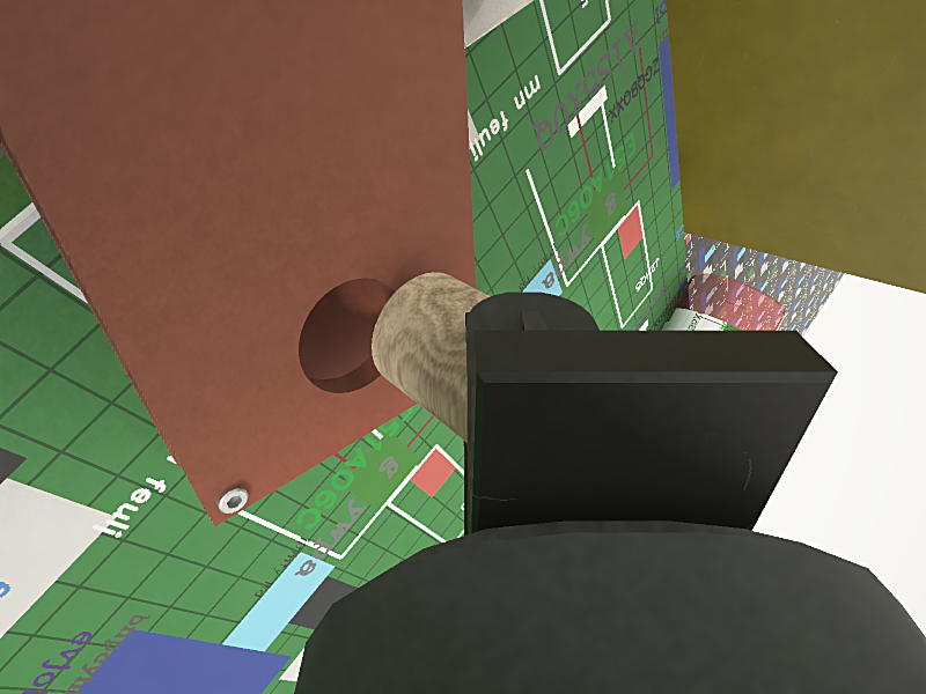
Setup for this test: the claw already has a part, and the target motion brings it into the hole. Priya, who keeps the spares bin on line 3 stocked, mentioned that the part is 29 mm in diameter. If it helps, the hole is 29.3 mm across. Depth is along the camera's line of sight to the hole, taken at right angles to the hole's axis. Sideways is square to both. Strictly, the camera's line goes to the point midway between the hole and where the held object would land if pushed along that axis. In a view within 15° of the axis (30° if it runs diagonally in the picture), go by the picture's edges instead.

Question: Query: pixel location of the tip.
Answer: (422, 329)
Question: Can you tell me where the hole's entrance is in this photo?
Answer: (355, 337)
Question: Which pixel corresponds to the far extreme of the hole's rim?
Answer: (393, 359)
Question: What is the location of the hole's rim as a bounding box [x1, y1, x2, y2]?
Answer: [299, 278, 405, 392]
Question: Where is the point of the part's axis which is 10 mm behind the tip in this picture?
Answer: (449, 347)
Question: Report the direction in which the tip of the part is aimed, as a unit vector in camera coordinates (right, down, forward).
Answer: [-0.66, -0.43, 0.61]
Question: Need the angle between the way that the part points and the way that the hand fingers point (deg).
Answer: 42 degrees
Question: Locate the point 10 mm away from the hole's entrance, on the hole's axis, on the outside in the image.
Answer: (380, 354)
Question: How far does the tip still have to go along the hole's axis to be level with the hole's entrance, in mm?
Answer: 8.5 mm
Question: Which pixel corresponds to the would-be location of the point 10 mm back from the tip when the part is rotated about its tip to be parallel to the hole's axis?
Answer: (449, 345)
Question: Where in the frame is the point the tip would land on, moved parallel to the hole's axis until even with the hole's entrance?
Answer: (401, 317)
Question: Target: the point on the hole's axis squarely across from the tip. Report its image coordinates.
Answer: (376, 351)
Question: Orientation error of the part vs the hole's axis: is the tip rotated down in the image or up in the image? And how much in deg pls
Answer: up, 2 degrees
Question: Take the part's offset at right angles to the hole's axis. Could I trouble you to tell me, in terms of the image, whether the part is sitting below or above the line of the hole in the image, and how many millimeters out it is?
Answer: Above, 10.0 mm
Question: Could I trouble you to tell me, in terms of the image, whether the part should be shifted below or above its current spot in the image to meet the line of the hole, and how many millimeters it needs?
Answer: Below, 10.0 mm
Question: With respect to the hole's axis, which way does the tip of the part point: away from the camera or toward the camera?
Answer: toward
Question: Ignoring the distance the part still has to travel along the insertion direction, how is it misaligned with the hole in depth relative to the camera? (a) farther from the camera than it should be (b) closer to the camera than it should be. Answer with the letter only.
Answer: a
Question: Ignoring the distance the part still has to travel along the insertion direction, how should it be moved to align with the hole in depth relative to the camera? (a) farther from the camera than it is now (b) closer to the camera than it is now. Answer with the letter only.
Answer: b
